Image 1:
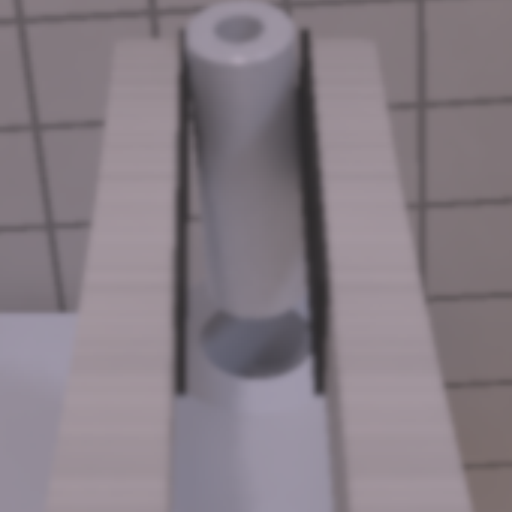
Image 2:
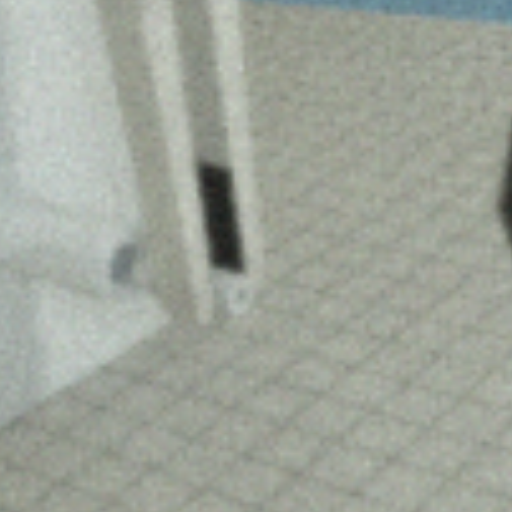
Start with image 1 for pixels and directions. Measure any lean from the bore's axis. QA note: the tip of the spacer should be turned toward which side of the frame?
Left
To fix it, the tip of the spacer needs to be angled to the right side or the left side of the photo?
It needs to be angled to the left side.
